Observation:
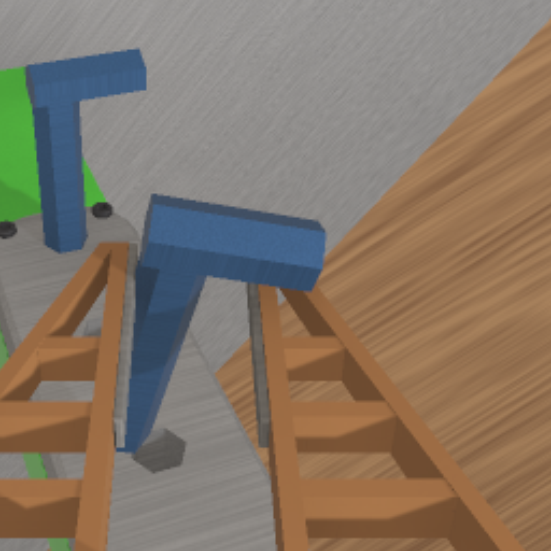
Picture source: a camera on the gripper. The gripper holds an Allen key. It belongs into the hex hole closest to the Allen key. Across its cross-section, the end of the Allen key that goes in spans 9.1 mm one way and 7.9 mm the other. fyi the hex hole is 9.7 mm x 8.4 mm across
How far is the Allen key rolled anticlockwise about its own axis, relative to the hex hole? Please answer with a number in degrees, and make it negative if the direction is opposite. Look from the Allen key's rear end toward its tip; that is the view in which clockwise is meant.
-21
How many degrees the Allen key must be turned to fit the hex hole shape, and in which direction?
21° counterclockwise
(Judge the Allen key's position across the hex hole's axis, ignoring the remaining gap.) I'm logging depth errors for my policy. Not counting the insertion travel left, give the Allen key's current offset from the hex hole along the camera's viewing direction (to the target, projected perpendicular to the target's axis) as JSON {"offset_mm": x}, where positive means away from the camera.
{"offset_mm": -1.3}
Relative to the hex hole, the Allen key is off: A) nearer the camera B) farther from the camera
A
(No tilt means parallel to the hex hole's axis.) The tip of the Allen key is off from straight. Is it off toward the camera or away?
away
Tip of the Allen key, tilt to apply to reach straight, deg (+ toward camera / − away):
11°
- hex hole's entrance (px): (158, 449)
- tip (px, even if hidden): (121, 431)
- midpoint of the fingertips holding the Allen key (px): (191, 255)
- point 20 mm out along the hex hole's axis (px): (158, 362)
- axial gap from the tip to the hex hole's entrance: 6.3 mm
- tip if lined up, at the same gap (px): (158, 423)
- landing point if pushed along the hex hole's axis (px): (122, 457)
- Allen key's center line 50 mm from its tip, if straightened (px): (112, 167)
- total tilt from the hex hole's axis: 15 degrees
